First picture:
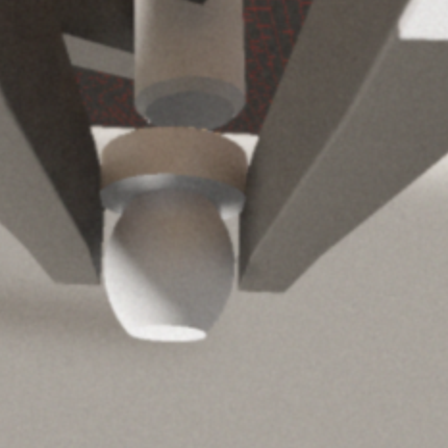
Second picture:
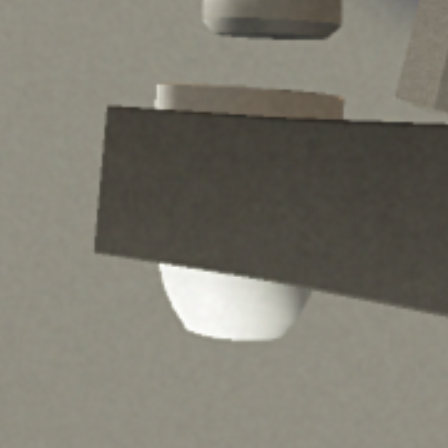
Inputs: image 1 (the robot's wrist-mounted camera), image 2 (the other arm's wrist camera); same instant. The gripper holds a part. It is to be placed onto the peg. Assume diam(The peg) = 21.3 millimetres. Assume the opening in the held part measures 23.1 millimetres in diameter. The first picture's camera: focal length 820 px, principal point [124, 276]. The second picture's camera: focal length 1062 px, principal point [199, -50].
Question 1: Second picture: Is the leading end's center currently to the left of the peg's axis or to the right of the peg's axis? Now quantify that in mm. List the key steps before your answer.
Leading end at [250, 90], peg at [271, 36]
Gap along the axis ≈ 8.4 mm
Pushed straight on, it lands at [252, 34]
Its miss has a component of 18.9 px to the left
Scale that way ≈ 6.56 px/mm
Offset = 18.9 / 6.56 = 2.9 mm
=> left, 2.9 mm

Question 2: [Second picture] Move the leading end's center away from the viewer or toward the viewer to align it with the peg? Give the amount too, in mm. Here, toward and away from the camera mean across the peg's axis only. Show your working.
The second picture: leading end at [250, 90], peg at [271, 36]
The first picture: leading end at [174, 156], peg at [189, 112]
Let g be the gap along the axis, d the offset away from the second picture's camera, and s the offset to the right in the second picture
s ≈ -2.9 mm
In the second picture it looks 8.2 mm out along the axis: 1.0 g + 0.05 d = 8.2
In the first picture it looks -3.1 mm across the axis (right is positive): 0.9 d + 0.44 s = -3.1
Solving: g = 8.3 mm, d = -2.0 mm
=> away, 2.0 mm

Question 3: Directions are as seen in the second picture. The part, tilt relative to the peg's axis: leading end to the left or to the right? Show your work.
Leading end at [250, 90]
30 mm back along its center line: [236, 296]
If it were straight, that would be at [243, 296]
The difference has a component of 6.6 px to the left
At about 6.83 px/mm, that's 6.6 / 6.83 = 1.0 mm
Its tail end leans asin(1.0 / 30) = 2° that way, so its leading end points to the right
=> right
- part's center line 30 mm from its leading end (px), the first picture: [167, 308]
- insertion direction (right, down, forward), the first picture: [0.01, -0.96, 0.26]
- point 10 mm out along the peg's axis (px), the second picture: [269, 102]
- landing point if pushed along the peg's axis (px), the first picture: [173, 117]

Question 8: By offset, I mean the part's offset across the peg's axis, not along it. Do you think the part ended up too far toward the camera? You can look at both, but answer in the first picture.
No

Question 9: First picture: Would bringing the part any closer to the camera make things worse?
No
